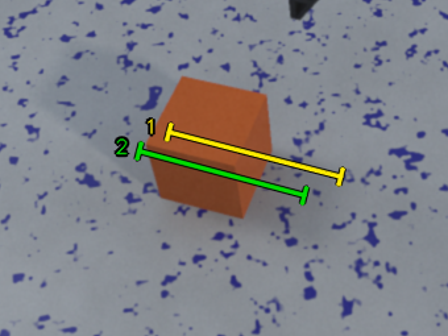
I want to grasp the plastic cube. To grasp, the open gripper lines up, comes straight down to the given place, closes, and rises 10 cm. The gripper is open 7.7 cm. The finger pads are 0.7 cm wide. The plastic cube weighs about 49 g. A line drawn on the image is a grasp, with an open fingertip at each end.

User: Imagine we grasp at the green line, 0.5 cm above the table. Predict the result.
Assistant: It's held firmly, and lifts cleanly.
